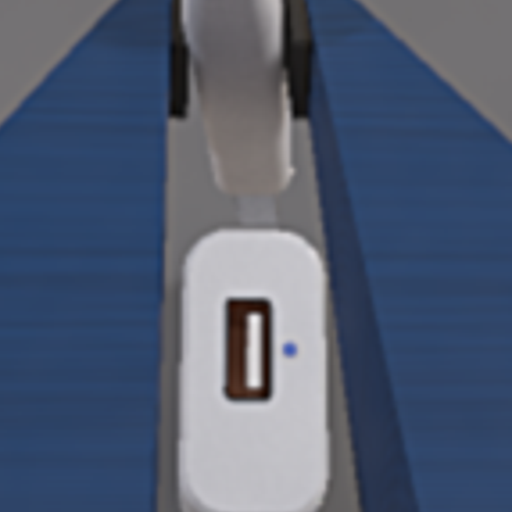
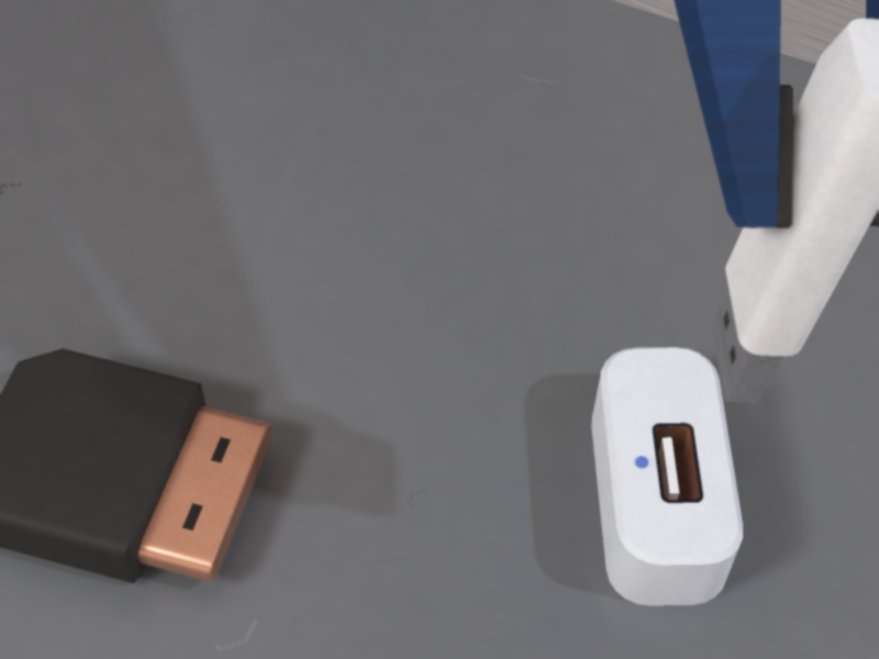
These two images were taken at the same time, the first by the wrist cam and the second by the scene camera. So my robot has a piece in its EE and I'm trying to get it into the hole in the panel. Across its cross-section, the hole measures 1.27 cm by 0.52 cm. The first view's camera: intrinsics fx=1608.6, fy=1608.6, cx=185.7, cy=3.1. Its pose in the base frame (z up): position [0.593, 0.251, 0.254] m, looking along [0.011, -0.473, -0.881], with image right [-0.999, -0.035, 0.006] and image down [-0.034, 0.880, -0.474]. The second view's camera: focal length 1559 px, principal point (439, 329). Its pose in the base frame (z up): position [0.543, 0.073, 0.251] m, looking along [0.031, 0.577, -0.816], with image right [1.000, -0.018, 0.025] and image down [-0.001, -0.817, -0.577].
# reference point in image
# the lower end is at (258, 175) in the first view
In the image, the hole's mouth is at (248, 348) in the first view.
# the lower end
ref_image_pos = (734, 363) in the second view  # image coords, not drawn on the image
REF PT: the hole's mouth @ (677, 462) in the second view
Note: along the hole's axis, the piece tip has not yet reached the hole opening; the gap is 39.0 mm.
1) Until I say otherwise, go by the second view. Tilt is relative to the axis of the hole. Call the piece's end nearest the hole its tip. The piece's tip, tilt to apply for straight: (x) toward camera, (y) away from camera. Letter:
y
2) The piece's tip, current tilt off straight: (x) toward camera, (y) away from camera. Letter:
x
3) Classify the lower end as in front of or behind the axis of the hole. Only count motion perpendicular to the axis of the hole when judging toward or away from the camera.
in front
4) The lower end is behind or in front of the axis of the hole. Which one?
in front
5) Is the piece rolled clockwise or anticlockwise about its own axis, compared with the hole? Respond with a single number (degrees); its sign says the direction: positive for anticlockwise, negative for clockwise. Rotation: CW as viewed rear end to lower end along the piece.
1
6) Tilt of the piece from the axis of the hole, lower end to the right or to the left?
left
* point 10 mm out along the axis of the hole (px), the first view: (251, 326)
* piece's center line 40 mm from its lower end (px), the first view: (234, 5)
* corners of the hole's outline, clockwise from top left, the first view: (228, 301), (268, 302), (268, 398), (227, 397)
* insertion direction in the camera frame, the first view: [-0.01, 0.47, 0.88]
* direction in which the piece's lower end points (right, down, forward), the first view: [0.09, 0.47, 0.88]
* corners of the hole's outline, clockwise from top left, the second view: (655, 426), (689, 426), (700, 499), (665, 499)
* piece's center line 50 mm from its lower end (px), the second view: (871, 87)
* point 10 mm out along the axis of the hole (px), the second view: (687, 427)
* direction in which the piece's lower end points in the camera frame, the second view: [-0.12, 0.58, 0.81]
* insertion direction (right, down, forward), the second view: [-0.03, 0.58, 0.82]
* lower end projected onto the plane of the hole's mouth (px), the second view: (687, 511)
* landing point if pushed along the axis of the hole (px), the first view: (245, 286)
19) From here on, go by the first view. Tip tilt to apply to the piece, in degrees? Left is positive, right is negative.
+6°
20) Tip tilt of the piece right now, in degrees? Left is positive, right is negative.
-6°
